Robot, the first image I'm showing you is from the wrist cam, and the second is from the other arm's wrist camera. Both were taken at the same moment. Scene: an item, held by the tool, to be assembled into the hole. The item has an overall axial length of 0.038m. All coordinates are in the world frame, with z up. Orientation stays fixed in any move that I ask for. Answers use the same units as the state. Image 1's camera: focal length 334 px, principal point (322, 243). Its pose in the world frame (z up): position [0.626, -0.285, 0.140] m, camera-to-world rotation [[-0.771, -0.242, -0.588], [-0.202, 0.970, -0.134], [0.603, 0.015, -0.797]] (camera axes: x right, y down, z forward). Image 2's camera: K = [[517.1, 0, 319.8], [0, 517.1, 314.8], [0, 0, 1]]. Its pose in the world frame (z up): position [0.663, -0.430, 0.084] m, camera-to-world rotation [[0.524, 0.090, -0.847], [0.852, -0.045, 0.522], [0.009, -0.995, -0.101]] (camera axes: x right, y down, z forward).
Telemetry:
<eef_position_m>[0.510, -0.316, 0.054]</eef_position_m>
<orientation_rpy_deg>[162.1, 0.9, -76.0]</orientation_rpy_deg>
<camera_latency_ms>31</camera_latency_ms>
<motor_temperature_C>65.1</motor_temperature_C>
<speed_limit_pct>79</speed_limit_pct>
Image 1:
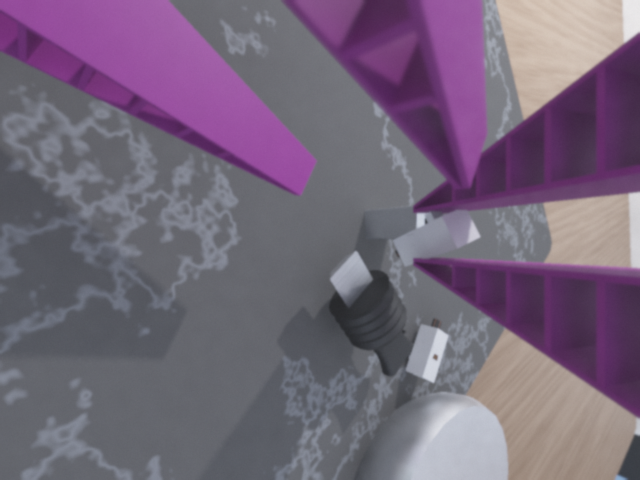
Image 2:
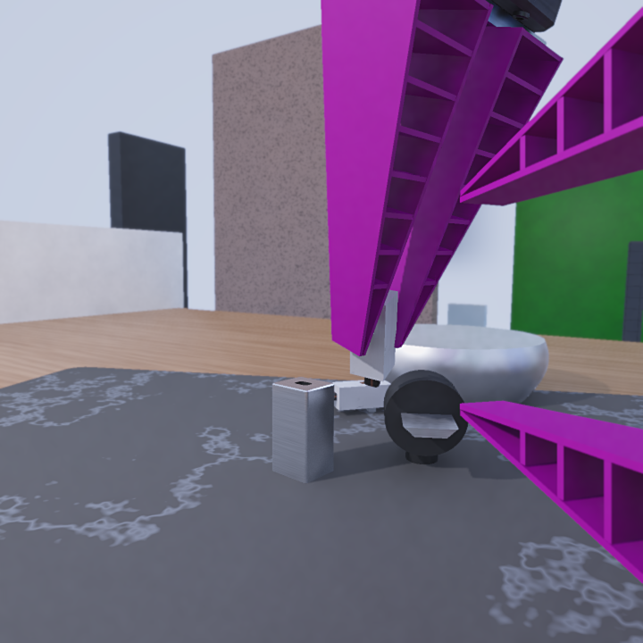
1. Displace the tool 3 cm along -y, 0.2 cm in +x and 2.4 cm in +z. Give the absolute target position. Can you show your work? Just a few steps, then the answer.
Now at [0.510, -0.316, 0.054]
Move by [0.002, -0.030, 0.024]
x: 0.510 + 0.002 = 0.512
y: -0.316 - 0.030 = -0.346
z: 0.054 + 0.024 = 0.078
Answer: [0.512, -0.346, 0.078]
